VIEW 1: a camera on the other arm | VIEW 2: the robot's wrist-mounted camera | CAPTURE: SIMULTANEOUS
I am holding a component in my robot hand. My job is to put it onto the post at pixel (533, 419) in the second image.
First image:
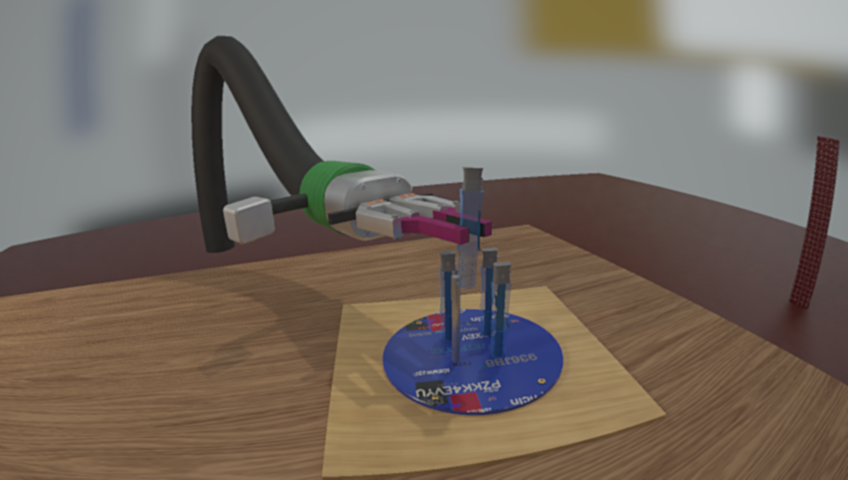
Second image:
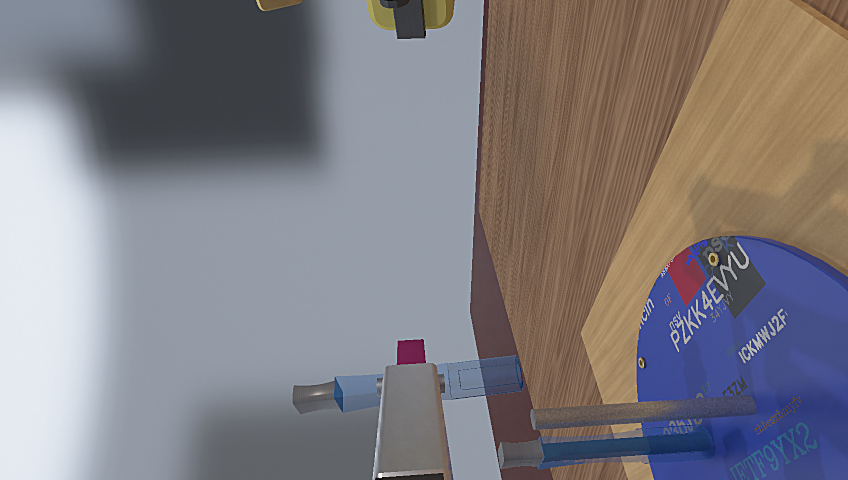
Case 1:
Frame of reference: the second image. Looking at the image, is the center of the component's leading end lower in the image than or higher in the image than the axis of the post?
higher
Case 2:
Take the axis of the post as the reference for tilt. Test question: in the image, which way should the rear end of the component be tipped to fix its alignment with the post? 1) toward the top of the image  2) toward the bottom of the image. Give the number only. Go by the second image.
1
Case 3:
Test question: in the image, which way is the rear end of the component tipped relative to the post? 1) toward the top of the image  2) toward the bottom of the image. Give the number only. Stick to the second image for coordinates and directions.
2
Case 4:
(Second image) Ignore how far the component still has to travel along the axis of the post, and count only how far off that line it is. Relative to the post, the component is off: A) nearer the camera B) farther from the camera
B
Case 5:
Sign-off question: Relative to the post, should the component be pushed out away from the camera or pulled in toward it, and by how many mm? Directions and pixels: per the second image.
In toward the camera, 10 mm
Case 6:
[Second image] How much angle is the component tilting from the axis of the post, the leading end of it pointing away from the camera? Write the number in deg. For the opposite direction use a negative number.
-3
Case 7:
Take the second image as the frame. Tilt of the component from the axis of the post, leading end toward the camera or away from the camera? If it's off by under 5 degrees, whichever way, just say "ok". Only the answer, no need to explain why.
ok
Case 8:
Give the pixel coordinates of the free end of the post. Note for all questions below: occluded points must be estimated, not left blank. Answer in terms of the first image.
(455,276)
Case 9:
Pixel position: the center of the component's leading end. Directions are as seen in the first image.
(466,285)
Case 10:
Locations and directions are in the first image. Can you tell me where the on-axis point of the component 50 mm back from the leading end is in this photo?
(470,209)
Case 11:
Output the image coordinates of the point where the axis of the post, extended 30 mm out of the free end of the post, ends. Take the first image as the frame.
(455,235)
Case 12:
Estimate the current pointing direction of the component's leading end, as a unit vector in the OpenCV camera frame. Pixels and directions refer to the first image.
[-0.03, 0.96, 0.27]
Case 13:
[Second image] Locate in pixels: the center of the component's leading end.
(518,372)
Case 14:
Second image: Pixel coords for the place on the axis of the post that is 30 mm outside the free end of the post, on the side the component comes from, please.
(437,426)
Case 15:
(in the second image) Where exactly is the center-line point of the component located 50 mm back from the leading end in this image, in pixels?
(374,390)
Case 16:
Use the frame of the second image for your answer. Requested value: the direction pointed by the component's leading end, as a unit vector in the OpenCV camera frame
[0.99, -0.12, 0.01]
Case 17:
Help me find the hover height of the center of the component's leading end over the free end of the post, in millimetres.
1 mm
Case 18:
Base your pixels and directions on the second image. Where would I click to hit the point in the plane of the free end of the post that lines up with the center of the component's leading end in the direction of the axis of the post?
(520,372)
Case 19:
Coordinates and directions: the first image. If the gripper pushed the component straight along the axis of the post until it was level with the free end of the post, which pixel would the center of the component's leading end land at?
(466,286)
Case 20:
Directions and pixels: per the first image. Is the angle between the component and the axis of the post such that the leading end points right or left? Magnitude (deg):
left, 3 degrees
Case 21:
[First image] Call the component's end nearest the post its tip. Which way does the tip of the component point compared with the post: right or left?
Left
